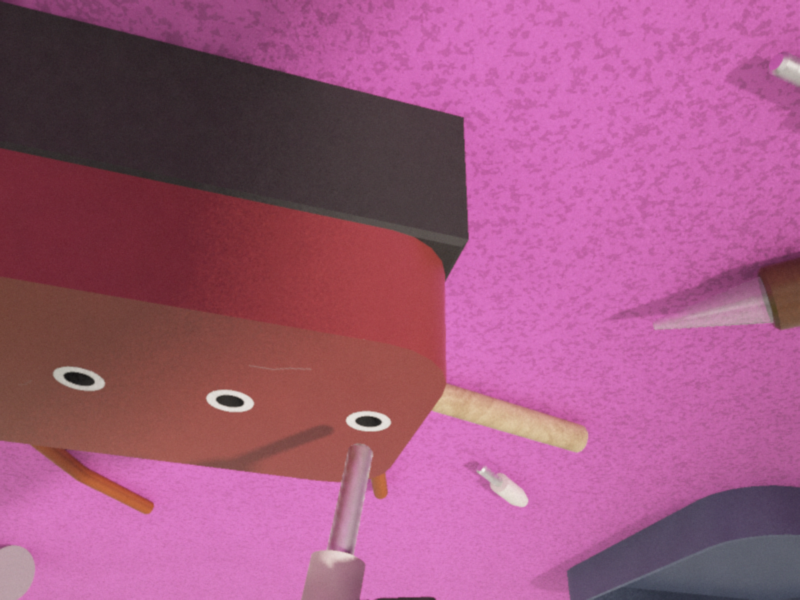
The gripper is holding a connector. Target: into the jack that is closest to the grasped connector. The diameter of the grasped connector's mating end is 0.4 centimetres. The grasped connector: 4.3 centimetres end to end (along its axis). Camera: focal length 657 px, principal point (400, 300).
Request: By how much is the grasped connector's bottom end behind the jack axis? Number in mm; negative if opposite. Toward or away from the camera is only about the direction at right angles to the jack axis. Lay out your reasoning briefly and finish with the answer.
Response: Tip at (361, 447), jack at (368, 421)
Gap along the axis ≈ 6.3 mm
Pushed straight in, it lands at (363, 412)
Its miss has a component of 8.8 px toward the viewer
Scale that way ≈ 2.61 px/mm
Offset = 8.8 / 2.61 = 3.4 mm
Answer: -3.4
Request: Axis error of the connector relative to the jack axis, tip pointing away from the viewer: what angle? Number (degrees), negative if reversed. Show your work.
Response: If it were straight, the connector would be seen about 67° from end-on
It's seen about 64° from end-on
Its back end leans 67 - 64 = 3° toward the viewer, so its tip points away from the viewer
Answer: +3
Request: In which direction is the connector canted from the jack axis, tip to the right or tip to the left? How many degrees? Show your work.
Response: Tip at (361, 447)
20 mm back along its center line: (335, 574)
If it were straight, that would be at (352, 579)
The difference has a component of 17.0 px to the left
At about 7.02 px/mm, that's 17.0 / 7.02 = 2.4 mm
Its back end leans asin(2.4 / 20) = 7° that way, so its tip points to the right
Answer: Right, 7 degrees
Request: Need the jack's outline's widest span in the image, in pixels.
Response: 28 px
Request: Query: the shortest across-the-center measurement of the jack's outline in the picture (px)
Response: 12 px
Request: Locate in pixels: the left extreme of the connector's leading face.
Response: (352, 446)
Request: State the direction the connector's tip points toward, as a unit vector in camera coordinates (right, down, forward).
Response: [0.15, -0.76, 0.63]
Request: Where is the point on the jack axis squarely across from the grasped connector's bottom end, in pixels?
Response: (366, 456)
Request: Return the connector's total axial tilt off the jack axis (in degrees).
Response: 8 degrees
